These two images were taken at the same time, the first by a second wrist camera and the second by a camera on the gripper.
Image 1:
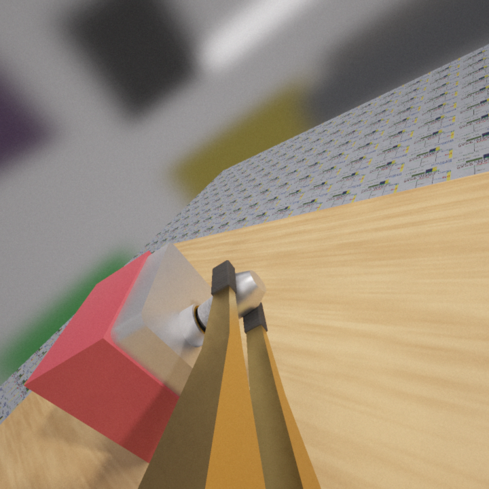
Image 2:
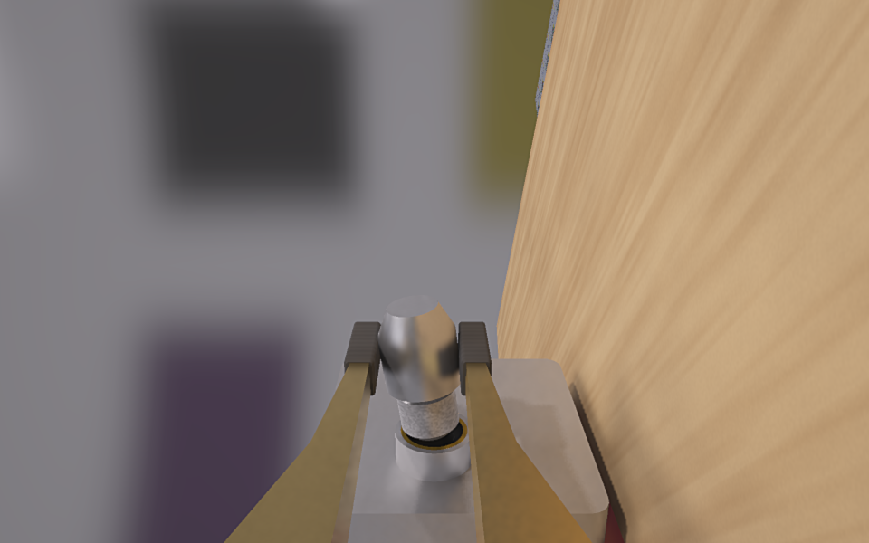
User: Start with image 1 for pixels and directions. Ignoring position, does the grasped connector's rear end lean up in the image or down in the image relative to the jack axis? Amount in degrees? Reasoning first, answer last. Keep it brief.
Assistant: Tip at (204, 320)
30 mm back along its center line: (250, 286)
If it were straight, that would be at (255, 291)
The difference has a component of 7.0 px up in the image
At about 2.11 px/mm, that's 7.0 / 2.11 = 3.3 mm
Its rear end leans asin(3.3 / 30) = 6° that way, so its tip points down in the image
=> 6° up

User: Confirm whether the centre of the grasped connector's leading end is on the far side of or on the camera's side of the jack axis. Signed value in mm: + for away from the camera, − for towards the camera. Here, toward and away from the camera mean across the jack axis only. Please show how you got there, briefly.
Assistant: Image 1: tip at (204, 320), jack at (204, 320)
Image 2: tip at (431, 428), jack at (434, 429)
Let g be the gap along the axis, d the offset away from image 1's camera, and s the offset downward in image 1
s ≈ -0.2 mm
In image 1 it looks 0.4 mm out along the axis: 0.91 g + 0.42 d = 0.4
In image 2 it looks -0.6 mm across the axis (right is positive): 0.56 d + 0.83 s = -0.6
Solving: g = 0.8 mm, d = -0.8 mm
=> -0.8

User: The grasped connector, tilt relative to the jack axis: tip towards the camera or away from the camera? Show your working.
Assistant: Tip at (204, 320)
30 mm back along its center line: (250, 286)
If it were straight, that would be at (255, 291)
The difference has a component of 1.1 px towards the camera
At about 0.48 px/mm, that's 1.1 / 0.48 = 2.3 mm
Its rear end leans asin(2.3 / 30) = 4° that way, so its tip points away from the camera
=> away
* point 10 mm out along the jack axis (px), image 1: (220, 311)
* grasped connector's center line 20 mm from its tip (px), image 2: (420, 359)
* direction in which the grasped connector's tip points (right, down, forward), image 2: [0.13, 0.93, 0.35]
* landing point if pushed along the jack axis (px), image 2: (431, 431)
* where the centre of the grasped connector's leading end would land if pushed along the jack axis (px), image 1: (203, 321)
